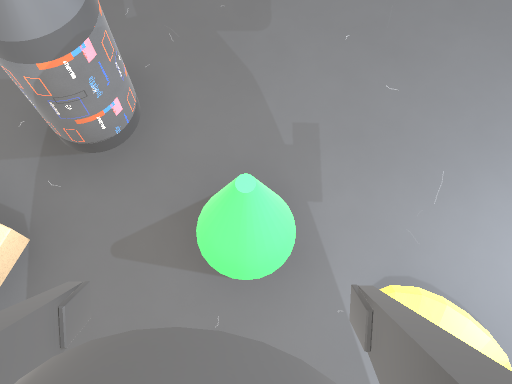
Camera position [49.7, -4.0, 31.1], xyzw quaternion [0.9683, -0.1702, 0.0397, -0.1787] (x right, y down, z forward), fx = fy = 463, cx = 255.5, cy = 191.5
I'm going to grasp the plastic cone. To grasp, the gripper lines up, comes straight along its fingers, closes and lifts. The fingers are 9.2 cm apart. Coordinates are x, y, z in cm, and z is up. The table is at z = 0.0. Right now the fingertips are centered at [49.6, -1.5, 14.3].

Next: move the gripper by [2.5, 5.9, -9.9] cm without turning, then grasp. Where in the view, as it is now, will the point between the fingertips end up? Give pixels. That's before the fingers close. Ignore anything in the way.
[238, 216]

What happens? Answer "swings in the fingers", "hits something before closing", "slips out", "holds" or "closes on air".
holds

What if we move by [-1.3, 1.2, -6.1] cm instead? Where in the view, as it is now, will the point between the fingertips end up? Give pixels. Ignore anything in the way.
[195, 304]

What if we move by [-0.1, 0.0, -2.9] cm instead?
[222, 311]

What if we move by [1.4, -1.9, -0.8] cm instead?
[276, 339]

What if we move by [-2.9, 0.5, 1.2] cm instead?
[130, 312]

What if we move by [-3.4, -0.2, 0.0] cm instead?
[128, 340]

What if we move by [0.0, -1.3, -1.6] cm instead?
[234, 340]

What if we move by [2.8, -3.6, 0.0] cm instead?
[332, 374]

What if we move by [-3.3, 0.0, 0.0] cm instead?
[131, 333]
